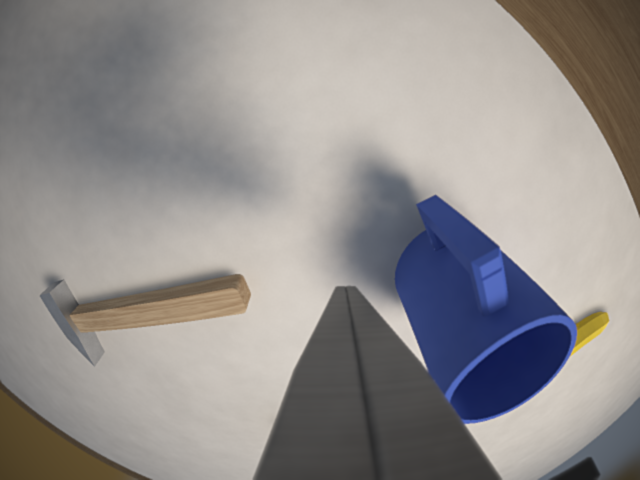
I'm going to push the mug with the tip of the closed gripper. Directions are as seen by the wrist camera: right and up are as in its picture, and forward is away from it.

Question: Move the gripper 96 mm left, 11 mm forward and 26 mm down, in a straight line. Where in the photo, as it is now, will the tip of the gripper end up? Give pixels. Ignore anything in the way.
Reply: (144, 332)

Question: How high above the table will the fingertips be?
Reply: 67 mm

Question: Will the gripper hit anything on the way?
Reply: No

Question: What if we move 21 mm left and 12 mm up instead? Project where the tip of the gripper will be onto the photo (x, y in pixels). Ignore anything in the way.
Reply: (288, 260)

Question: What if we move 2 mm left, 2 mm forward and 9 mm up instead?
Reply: (338, 268)

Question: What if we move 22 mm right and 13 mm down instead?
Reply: (399, 321)

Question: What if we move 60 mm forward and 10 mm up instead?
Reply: (336, 256)

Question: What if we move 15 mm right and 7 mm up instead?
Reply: (384, 272)

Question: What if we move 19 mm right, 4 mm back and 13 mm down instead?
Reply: (395, 326)

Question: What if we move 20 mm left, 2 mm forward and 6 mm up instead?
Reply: (293, 274)
